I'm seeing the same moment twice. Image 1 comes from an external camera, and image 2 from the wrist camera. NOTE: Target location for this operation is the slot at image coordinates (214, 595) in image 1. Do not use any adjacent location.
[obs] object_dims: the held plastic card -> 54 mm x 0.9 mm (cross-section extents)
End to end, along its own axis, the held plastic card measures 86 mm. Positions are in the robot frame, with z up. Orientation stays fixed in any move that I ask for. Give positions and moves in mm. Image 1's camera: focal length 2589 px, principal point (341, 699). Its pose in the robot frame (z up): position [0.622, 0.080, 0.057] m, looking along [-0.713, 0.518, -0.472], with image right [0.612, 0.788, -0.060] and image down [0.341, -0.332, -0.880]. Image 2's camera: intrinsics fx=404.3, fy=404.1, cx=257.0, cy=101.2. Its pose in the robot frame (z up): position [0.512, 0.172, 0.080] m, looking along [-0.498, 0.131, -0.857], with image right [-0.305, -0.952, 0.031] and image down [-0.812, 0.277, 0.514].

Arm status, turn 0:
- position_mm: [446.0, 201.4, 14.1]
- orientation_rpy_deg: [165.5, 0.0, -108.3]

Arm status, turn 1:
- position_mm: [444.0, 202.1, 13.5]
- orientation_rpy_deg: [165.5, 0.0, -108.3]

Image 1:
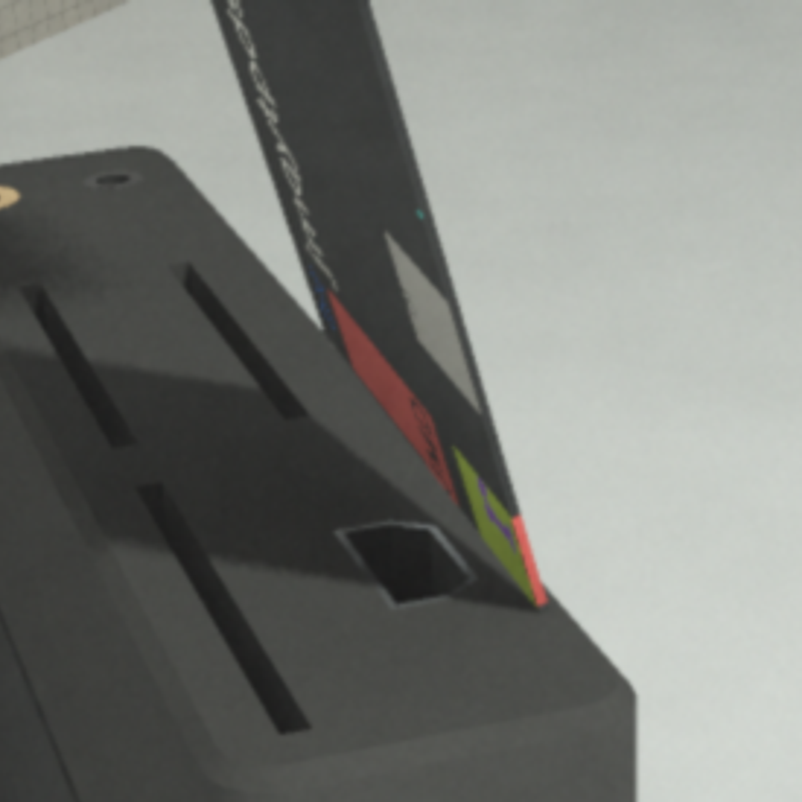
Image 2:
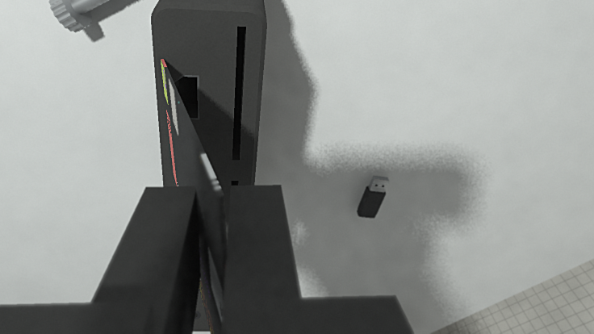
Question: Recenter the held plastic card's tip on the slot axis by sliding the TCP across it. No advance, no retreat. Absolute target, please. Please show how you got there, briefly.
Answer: Now at [444.0, 202.1, 13.5]
Move by [1.5, -27.0, 0.0]
x: 444.0 + 1.5 = 445.5
y: 202.1 - 27.0 = 175.1
z: 13.5 + 0.0 = 13.5
Answer: [445.5, 175.1, 13.5]
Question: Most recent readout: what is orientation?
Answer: [165.5, 0.0, -108.3]
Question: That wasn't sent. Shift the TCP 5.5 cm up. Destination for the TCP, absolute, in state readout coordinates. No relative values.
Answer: [444.0, 202.1, 68.5]
